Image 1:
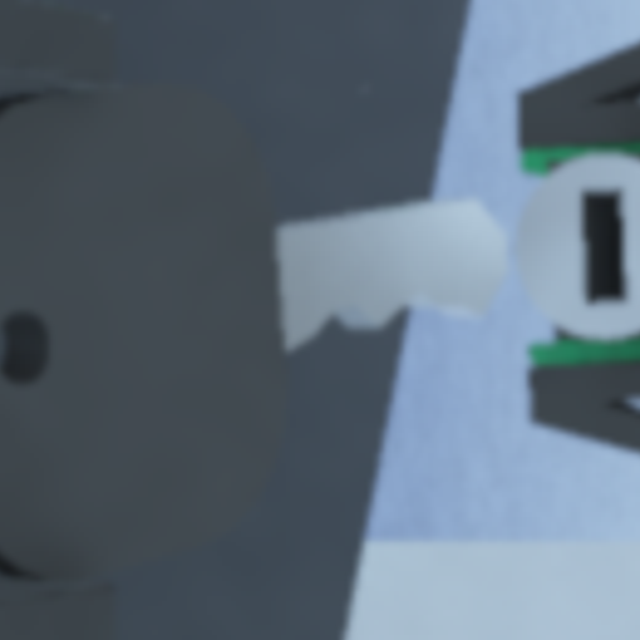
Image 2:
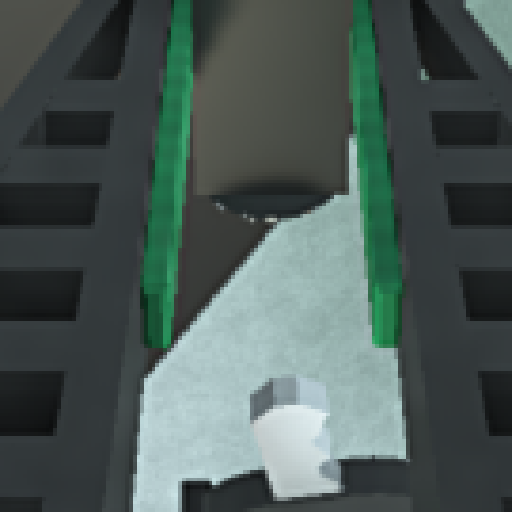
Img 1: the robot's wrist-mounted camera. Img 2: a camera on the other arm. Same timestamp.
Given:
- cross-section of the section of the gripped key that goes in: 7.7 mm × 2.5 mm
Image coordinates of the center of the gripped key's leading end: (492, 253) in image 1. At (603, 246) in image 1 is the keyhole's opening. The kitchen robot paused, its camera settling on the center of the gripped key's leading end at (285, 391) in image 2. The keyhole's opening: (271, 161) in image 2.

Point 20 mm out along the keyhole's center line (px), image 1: (527, 236)
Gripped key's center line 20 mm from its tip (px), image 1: (292, 291)
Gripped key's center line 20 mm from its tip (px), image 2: (307, 470)
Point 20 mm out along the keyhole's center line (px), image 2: (271, 338)
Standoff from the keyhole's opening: 26.9 mm
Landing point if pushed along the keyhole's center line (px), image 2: (286, 157)
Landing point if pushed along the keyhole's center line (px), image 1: (598, 264)

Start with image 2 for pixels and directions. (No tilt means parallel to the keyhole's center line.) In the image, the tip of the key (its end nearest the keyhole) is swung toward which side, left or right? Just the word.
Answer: left

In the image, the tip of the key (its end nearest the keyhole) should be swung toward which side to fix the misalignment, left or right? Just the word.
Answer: right

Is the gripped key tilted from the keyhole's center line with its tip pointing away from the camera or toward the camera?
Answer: Toward

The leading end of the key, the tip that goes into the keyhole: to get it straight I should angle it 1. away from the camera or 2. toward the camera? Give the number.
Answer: 1

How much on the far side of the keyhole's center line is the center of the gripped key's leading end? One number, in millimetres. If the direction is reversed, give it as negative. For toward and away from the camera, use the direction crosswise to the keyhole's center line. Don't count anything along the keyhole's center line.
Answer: 0.5

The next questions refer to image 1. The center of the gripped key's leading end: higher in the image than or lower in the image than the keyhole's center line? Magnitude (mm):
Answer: 1.3 mm lower
